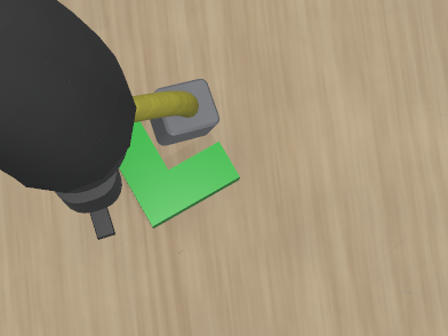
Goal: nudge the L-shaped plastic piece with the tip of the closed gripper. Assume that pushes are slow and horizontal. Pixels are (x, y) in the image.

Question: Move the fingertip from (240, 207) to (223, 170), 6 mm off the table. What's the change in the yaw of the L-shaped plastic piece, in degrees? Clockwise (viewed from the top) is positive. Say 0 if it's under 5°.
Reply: -20
